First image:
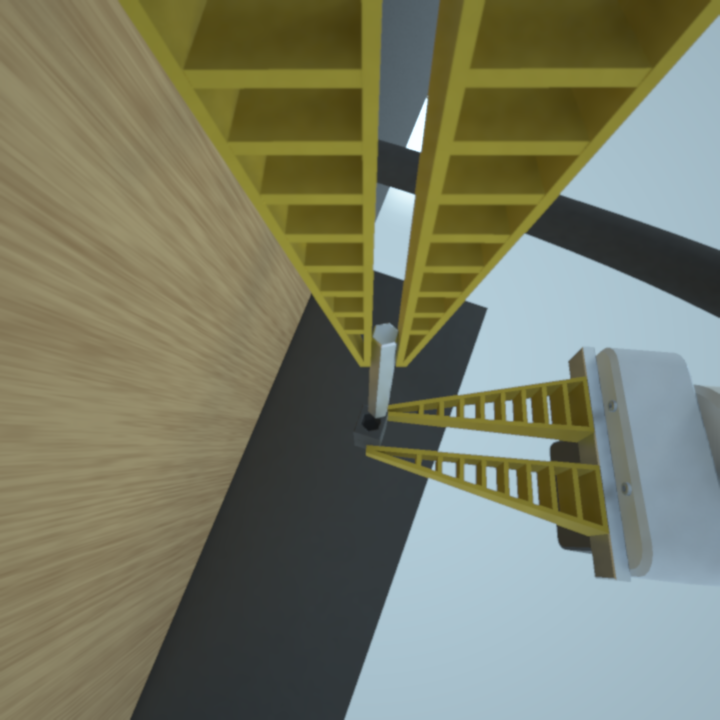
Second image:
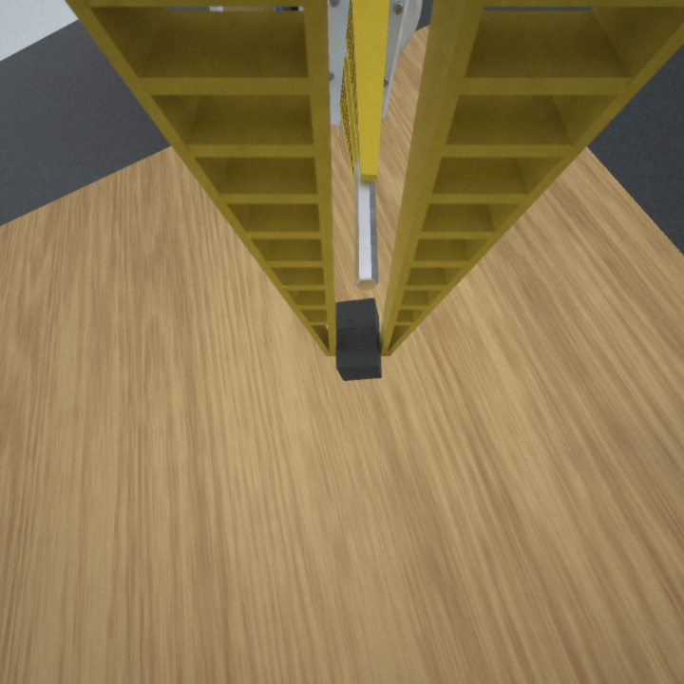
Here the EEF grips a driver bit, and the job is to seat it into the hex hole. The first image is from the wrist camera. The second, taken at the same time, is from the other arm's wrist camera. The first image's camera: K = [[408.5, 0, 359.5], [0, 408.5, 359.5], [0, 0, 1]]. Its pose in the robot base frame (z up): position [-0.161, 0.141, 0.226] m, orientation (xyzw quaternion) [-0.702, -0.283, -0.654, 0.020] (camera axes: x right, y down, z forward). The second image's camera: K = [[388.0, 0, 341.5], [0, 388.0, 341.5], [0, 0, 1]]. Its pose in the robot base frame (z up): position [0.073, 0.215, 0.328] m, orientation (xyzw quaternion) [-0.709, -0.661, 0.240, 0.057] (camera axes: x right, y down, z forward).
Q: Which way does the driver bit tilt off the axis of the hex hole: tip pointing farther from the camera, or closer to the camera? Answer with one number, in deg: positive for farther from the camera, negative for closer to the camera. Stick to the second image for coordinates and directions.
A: 0

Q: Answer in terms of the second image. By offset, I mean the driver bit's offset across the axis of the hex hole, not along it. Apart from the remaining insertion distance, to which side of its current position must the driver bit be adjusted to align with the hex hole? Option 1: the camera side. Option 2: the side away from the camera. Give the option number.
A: 2

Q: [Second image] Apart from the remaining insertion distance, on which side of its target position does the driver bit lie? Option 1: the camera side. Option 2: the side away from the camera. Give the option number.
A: 1
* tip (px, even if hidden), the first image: (377, 409)
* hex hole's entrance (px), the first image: (371, 421)
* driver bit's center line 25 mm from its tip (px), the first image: (380, 385)
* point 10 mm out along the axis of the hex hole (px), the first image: (371, 414)
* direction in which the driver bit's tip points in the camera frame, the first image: [0.01, 0.45, 0.89]
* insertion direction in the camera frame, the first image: [0.01, 0.43, 0.90]
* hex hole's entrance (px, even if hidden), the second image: (358, 308)
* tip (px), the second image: (366, 285)
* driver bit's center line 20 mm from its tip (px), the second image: (365, 239)
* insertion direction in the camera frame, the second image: [0.00, 0.90, -0.44]
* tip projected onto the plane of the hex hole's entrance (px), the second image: (367, 304)
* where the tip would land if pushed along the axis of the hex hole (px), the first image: (377, 415)
